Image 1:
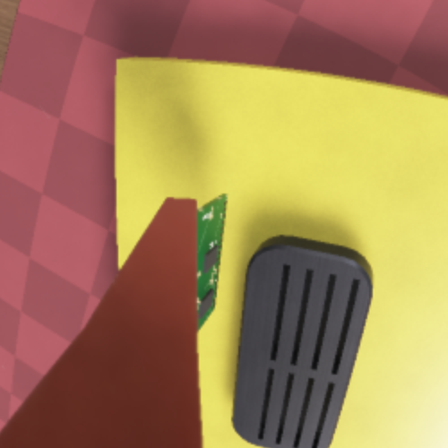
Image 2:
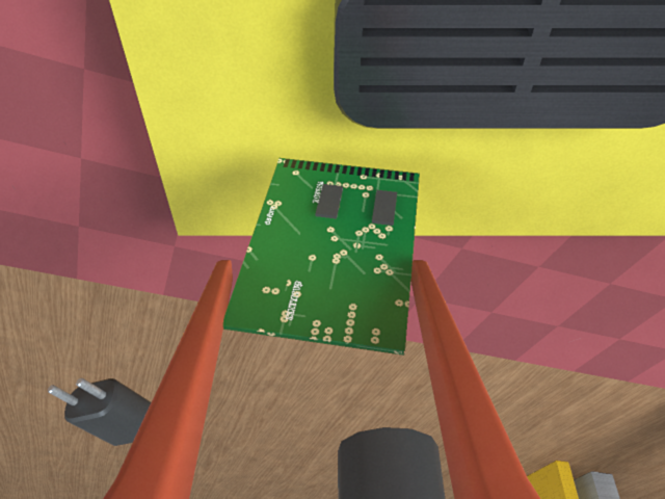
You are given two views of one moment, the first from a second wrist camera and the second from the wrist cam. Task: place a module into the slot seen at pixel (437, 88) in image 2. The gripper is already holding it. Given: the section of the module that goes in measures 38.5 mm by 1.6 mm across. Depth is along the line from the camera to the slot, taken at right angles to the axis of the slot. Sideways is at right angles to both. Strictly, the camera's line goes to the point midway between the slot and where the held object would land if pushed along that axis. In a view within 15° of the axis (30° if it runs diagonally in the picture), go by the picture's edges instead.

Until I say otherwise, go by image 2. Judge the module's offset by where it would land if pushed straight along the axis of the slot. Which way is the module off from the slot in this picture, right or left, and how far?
Left, 25.1 mm
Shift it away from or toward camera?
Toward
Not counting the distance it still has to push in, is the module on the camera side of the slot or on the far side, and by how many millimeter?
On the far side, 17.1 mm.
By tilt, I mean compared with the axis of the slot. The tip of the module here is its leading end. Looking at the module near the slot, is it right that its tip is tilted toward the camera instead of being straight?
No
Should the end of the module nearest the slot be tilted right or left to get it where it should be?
left
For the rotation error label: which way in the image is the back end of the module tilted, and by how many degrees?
Left, 9°
